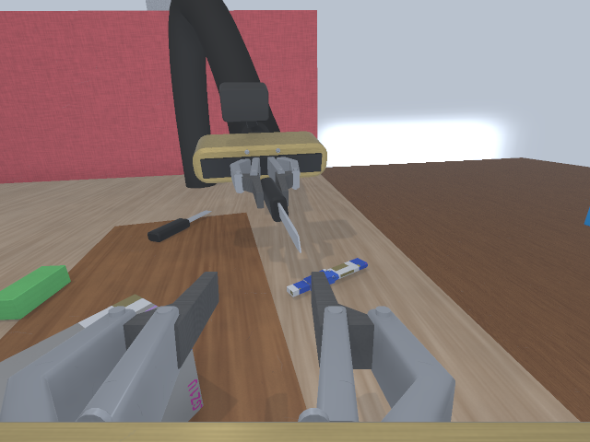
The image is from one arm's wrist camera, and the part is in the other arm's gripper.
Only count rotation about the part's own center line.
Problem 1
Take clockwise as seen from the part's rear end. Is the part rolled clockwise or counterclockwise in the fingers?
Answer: clockwise
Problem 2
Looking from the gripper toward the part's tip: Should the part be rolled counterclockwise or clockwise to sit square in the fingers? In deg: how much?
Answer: 7° counterclockwise
